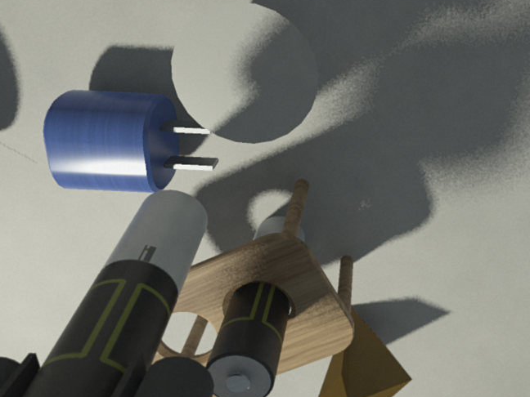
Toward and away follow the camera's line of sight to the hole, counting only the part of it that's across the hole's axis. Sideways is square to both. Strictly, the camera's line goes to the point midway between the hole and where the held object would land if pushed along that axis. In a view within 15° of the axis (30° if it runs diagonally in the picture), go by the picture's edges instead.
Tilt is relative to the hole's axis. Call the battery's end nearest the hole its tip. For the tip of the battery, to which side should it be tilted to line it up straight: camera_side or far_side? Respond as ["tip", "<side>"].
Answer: ["tip", "far_side"]
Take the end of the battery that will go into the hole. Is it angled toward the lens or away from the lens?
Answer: Toward the lens
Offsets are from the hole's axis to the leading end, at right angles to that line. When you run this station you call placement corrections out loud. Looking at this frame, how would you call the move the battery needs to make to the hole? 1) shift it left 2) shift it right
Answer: 2
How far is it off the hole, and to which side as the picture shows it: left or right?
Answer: 19.4 mm to the left
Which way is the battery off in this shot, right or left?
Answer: It's off to the left.
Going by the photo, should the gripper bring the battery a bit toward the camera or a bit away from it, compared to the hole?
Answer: A bit away from the camera, 40.6 mm.
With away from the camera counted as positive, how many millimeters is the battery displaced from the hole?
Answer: -40.6 mm
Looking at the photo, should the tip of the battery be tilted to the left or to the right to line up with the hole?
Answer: To the right.
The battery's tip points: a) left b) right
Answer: a
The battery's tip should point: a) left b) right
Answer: b
